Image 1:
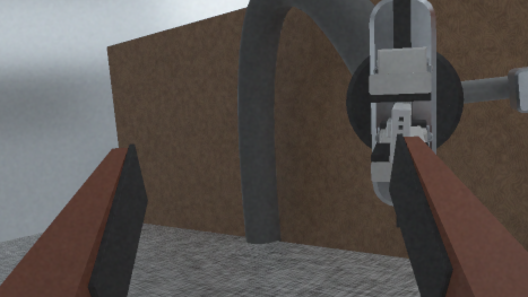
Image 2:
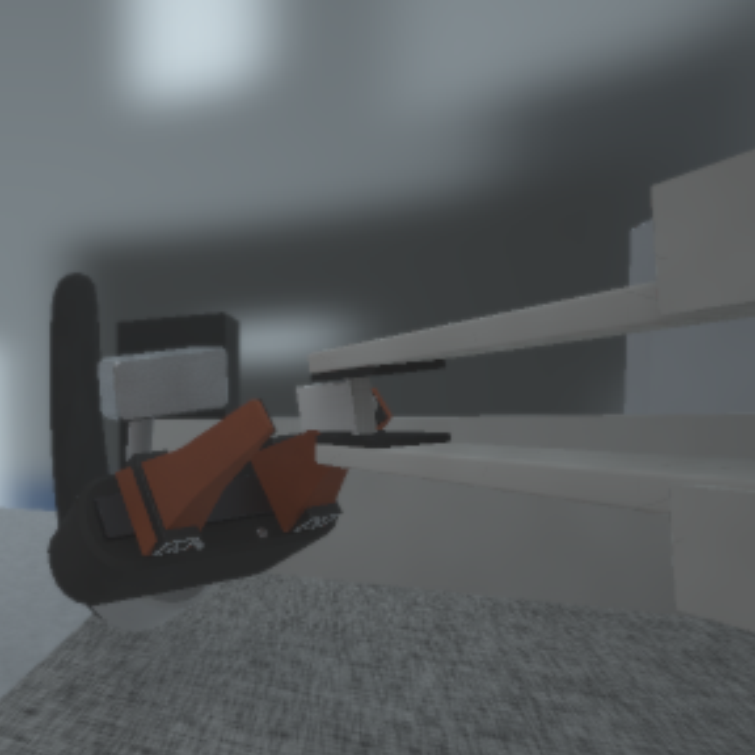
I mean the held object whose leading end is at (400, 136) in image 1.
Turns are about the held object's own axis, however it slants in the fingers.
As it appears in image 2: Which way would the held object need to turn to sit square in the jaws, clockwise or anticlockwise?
clockwise
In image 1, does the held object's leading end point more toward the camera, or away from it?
toward
